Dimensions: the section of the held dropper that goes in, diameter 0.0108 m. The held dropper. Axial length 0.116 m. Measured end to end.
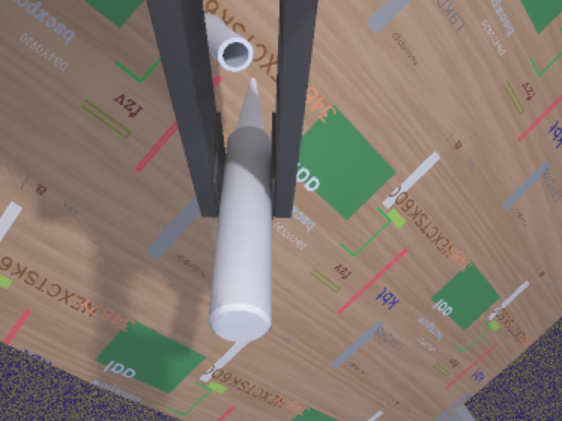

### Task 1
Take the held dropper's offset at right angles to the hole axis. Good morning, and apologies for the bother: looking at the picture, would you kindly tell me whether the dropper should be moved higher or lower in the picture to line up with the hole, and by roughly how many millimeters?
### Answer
Higher, by 3.3 mm
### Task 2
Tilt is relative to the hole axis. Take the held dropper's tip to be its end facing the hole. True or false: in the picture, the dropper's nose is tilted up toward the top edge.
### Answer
True
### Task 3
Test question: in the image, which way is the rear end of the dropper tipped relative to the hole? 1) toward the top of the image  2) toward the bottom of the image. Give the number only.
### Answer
2
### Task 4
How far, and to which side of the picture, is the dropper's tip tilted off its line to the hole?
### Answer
16° to the right
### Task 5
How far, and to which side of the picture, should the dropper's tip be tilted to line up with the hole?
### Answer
16° to the left
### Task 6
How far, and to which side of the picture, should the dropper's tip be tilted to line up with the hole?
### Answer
16° to the left
